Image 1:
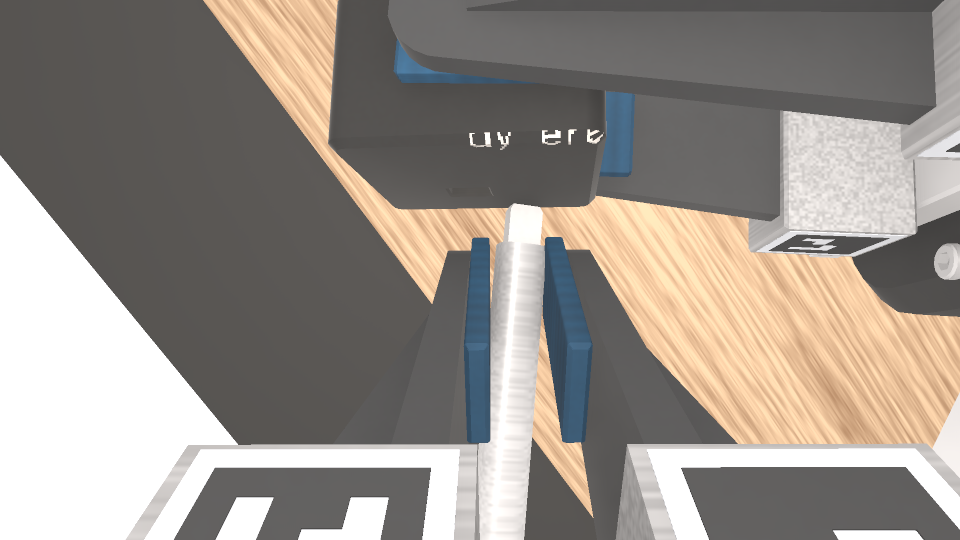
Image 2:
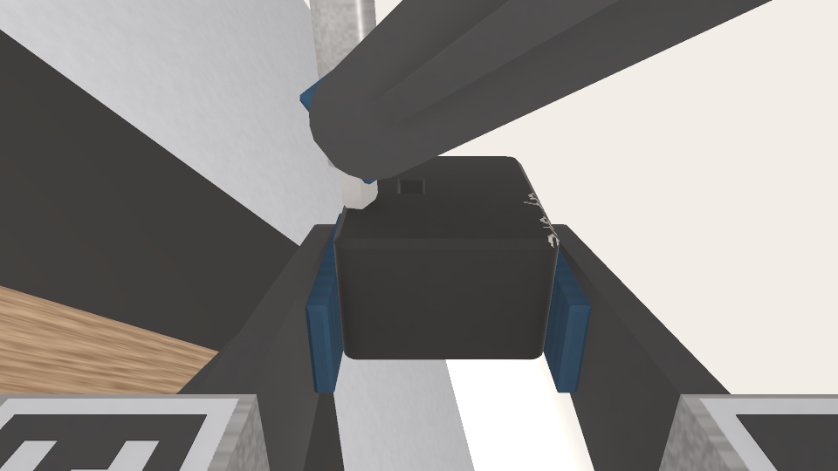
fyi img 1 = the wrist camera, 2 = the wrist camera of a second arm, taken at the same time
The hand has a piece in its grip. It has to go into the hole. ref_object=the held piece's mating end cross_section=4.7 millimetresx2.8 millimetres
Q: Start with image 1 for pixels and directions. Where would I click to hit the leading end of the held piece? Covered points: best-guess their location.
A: [524, 206]

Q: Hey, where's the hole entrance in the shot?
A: [469, 192]

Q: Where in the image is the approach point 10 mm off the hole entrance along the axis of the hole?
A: [467, 265]

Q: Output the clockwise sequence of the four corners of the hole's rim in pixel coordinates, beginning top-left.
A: [447, 188], [487, 188], [491, 195], [452, 196]

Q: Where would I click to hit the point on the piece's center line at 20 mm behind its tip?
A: [512, 346]

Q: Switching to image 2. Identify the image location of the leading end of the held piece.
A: [361, 203]

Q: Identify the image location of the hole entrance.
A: [411, 185]

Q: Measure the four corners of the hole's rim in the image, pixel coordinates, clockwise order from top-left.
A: [399, 178], [423, 178], [423, 192], [398, 192]

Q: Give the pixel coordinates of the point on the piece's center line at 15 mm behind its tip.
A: [350, 86]

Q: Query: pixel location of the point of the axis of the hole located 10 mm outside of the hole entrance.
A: [410, 116]

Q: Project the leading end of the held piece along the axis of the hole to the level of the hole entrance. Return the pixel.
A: [361, 205]

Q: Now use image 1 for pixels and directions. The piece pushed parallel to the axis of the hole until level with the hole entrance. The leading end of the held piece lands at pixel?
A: [524, 204]

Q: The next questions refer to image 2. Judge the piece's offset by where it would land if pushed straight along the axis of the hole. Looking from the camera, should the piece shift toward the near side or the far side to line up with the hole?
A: Far side

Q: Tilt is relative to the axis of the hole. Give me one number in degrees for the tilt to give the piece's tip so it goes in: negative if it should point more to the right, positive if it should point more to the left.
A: +2°

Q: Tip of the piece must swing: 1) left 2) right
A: 1

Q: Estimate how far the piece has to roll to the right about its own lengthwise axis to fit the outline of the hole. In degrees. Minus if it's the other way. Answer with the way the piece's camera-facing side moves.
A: 21

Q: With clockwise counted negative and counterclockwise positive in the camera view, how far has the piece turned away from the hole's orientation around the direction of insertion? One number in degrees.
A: -21°

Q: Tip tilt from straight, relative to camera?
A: 4° toward the camera.

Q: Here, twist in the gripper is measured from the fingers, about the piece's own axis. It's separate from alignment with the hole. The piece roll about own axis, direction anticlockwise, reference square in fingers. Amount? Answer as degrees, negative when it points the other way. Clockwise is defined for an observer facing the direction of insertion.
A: -14

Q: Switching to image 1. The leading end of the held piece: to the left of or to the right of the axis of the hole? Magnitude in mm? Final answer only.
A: 7.6 mm right

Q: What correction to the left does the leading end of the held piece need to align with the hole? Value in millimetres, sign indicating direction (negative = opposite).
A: 7.6
